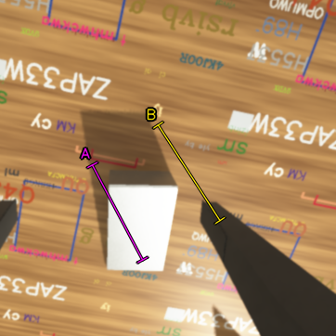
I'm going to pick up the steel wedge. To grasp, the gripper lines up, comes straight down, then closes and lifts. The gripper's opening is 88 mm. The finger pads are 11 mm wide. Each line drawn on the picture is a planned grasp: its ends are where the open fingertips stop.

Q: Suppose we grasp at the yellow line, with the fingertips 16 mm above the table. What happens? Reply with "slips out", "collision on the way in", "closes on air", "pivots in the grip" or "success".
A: closes on air
